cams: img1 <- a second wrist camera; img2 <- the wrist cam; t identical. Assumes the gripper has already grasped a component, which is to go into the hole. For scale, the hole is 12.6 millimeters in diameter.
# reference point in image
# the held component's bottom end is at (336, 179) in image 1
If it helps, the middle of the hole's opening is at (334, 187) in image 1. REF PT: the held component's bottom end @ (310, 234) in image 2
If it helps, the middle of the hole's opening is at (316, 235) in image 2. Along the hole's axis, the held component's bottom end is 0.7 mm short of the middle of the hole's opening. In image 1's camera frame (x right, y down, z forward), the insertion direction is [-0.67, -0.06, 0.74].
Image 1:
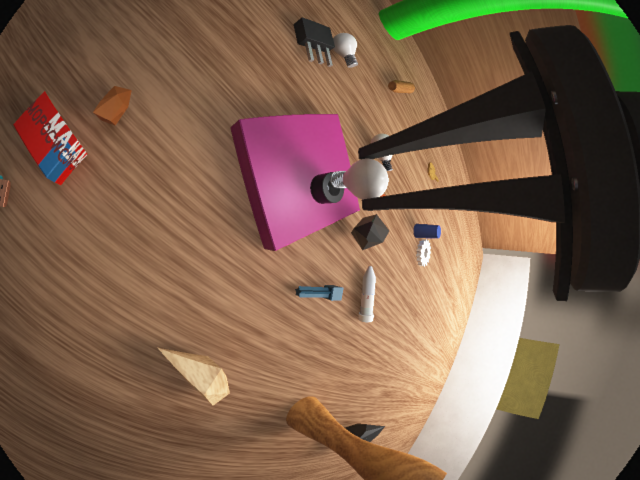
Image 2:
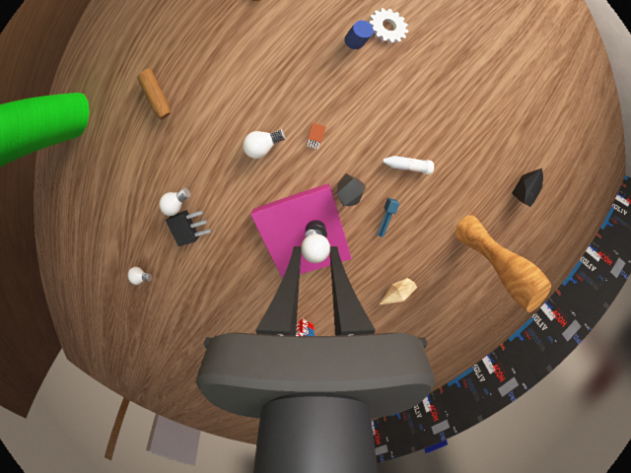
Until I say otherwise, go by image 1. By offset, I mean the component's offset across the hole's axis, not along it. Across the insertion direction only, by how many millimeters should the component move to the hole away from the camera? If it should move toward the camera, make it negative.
-2.4 mm
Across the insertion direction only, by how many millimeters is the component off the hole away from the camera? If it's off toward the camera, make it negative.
+2.4 mm
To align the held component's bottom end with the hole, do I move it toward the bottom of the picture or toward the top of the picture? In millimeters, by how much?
5.3 mm down
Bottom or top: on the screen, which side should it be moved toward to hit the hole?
bottom
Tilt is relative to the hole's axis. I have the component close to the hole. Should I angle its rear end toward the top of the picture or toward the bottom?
Top
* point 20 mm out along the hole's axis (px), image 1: (356, 184)
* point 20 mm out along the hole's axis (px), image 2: (317, 245)
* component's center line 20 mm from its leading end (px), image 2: (314, 244)
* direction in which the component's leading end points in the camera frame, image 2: [-0.17, -0.47, 0.87]
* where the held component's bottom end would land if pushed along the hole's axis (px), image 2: (310, 234)
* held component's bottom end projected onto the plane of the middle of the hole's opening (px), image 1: (335, 179)
